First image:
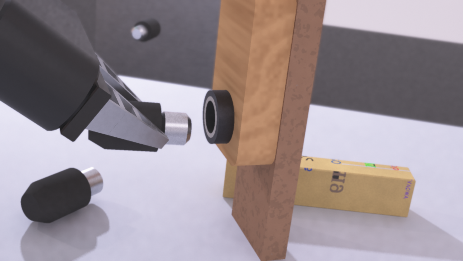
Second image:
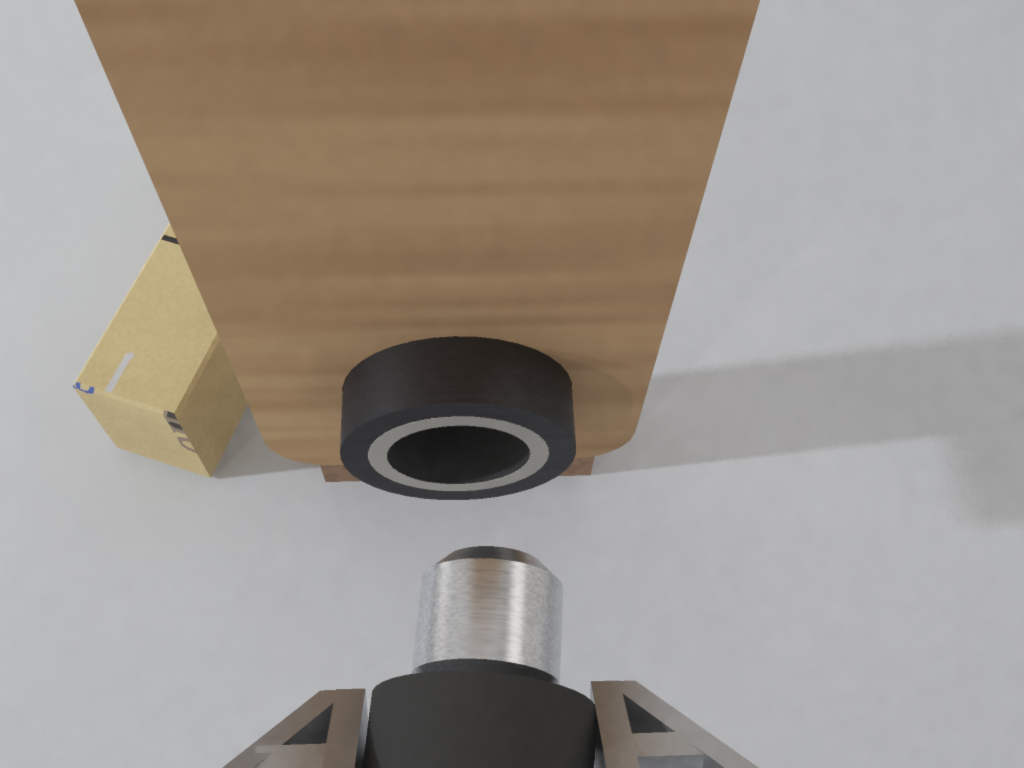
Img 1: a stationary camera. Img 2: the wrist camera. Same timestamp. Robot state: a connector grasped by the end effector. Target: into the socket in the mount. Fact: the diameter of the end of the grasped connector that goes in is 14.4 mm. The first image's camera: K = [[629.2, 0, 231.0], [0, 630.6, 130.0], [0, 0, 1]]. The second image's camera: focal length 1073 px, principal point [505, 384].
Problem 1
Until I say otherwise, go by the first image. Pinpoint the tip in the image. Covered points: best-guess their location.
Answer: [189, 129]
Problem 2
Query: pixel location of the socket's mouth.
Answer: [210, 117]
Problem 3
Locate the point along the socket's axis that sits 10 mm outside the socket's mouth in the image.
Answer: [188, 117]
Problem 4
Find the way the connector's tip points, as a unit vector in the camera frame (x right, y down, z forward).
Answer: [0.96, 0.06, 0.26]
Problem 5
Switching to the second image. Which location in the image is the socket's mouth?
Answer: [458, 456]
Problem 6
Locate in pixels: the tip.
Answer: [493, 565]
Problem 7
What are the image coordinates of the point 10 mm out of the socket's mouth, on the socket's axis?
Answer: [460, 549]
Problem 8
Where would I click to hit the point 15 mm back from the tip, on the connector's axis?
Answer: [482, 714]
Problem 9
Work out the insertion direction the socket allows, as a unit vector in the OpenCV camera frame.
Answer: [-0.03, -0.88, 0.47]
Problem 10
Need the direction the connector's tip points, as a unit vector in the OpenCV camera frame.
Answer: [0.06, -0.86, 0.51]
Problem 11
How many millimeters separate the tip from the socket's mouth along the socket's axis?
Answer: 10.3 mm
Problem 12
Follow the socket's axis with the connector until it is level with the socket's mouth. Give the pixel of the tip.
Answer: [490, 472]
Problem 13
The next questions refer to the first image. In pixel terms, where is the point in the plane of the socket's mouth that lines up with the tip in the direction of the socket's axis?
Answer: [211, 128]
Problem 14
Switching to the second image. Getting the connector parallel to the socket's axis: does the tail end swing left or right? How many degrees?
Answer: right, 6°
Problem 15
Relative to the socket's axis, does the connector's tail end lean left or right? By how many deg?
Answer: left, 6°
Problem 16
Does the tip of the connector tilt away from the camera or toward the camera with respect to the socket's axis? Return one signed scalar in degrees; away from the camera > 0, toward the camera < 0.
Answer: 3
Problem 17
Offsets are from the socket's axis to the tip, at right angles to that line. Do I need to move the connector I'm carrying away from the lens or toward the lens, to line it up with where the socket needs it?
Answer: I need to move it toward the lens.
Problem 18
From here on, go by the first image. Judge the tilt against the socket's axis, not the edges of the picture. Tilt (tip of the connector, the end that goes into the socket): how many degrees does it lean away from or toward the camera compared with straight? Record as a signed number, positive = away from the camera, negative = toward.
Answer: -4°
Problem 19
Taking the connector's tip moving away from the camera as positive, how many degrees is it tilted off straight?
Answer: -4°
